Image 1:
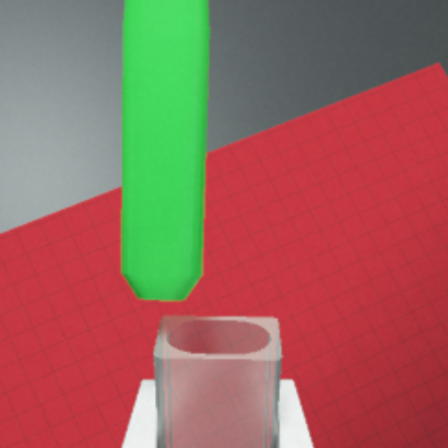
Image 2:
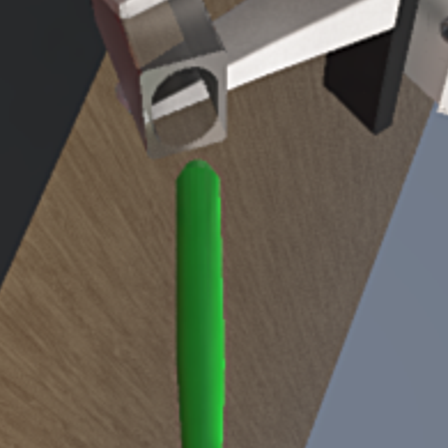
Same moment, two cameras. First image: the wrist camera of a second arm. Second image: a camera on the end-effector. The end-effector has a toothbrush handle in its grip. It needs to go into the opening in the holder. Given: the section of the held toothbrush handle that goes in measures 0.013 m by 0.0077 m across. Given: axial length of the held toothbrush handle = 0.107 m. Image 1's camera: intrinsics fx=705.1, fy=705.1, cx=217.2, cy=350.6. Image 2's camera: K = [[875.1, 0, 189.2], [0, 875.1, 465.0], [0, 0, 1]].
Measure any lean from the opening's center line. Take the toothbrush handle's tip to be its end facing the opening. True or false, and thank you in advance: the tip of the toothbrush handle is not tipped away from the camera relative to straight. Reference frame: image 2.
False

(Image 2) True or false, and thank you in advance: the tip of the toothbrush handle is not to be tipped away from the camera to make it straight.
True

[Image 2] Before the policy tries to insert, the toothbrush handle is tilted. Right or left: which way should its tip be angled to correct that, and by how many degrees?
Left, 16 degrees

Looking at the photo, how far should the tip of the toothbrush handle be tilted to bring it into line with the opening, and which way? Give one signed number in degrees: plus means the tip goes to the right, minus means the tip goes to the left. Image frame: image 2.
-16°

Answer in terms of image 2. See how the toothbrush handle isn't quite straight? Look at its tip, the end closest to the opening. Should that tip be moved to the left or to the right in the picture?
Left

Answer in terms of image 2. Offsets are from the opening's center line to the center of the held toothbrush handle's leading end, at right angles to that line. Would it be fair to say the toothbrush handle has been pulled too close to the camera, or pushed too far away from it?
pushed

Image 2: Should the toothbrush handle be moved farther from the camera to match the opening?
No
